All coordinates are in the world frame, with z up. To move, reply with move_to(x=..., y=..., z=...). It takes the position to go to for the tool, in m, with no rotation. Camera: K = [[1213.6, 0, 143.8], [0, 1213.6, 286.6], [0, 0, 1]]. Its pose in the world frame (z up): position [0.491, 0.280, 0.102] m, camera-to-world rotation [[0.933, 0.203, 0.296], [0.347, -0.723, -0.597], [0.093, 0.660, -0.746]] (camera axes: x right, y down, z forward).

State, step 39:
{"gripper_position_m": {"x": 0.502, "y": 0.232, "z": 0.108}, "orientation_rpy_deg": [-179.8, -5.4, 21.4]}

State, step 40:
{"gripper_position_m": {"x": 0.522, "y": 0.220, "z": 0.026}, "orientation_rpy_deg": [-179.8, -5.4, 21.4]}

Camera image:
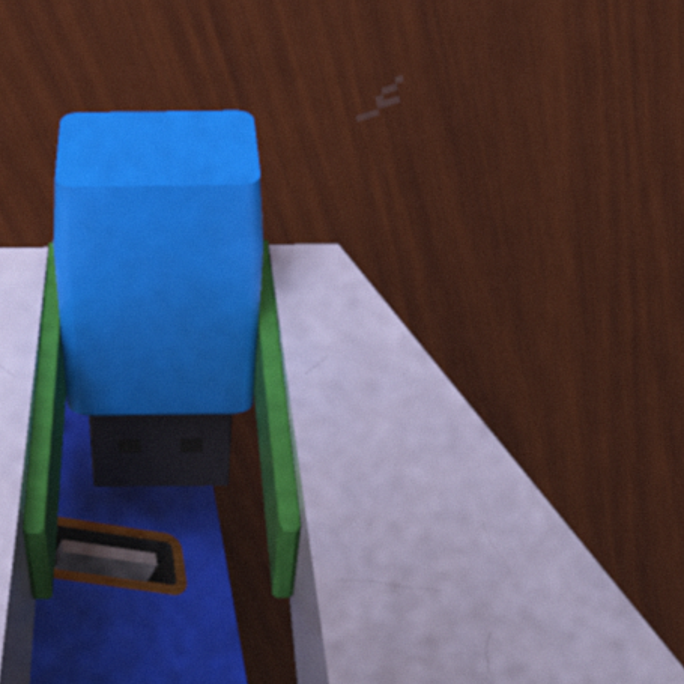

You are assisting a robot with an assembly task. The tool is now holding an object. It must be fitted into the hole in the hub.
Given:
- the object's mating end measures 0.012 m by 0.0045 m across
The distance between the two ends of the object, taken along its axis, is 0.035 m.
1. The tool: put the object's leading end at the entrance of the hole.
move_to(x=0.522, y=0.207, z=0.026)
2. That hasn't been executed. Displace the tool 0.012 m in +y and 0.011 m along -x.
move_to(x=0.511, y=0.232, z=0.026)
